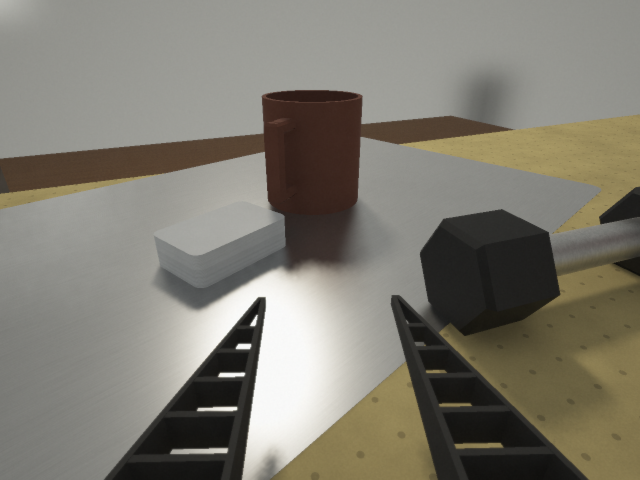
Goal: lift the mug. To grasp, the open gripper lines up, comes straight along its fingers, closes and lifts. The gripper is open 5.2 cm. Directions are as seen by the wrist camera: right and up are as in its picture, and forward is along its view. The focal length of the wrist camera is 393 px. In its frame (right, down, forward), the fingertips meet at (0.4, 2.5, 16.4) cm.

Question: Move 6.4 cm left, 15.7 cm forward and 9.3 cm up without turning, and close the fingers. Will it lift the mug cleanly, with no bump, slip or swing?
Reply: No
